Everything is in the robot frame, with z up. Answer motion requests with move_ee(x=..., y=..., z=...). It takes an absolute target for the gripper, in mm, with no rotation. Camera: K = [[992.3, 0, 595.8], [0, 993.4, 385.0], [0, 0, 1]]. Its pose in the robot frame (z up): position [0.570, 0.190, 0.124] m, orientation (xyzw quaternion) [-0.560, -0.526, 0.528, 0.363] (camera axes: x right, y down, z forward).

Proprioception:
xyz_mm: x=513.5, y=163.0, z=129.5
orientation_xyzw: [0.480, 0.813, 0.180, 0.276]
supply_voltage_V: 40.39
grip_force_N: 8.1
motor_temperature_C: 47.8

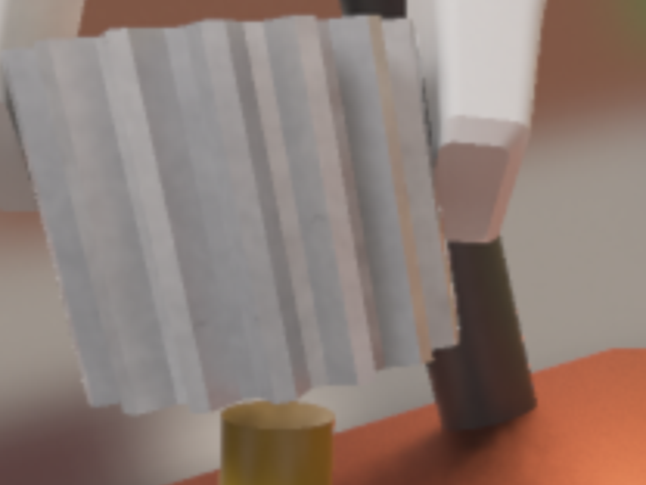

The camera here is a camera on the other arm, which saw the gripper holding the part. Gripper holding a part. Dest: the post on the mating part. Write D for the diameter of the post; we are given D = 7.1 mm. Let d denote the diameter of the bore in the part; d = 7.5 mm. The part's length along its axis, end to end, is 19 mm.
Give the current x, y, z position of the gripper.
x=513.5, y=163.0, z=129.5
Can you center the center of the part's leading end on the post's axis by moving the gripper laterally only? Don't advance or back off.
move_ee(x=512.2, y=162.4, z=129.7)
